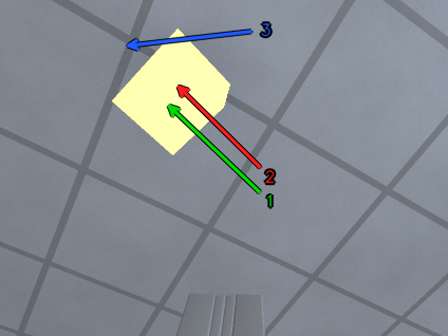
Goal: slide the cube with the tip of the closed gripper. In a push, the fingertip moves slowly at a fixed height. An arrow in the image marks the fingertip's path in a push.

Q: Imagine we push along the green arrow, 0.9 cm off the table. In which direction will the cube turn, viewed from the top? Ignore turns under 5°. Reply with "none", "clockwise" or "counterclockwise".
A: clockwise
